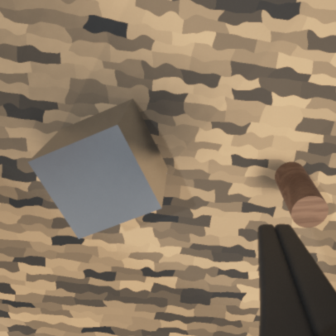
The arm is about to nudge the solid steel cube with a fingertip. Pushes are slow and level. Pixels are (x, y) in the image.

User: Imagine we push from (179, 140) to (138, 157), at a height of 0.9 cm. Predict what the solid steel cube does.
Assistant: It slides, and turns clockwise by about 10° (seen from above).
